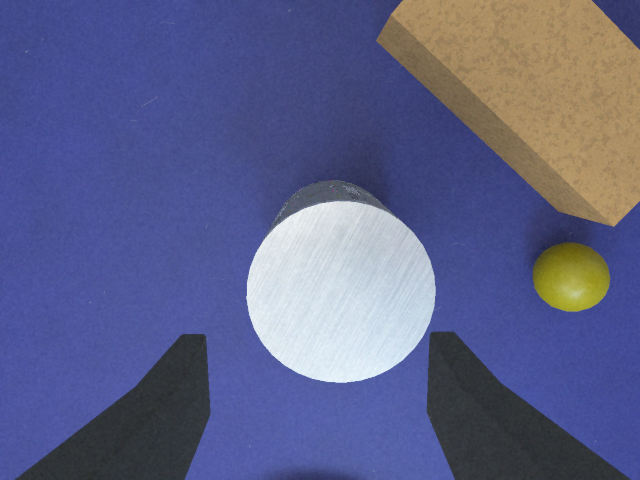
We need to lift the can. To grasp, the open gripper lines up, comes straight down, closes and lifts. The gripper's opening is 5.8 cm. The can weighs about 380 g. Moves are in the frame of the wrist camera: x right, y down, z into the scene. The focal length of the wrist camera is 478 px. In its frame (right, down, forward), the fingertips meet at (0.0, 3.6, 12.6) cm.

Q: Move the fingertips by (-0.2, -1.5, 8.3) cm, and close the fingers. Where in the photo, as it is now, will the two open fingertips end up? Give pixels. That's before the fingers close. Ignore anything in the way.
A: (248, 288) and (381, 287)

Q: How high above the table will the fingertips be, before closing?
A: 8.8 cm

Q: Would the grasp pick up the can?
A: No
